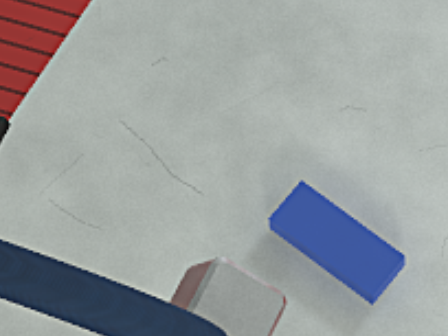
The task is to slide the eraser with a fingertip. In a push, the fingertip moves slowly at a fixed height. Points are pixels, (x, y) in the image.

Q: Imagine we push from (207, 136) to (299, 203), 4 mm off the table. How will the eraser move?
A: It slides along with almost no turn.
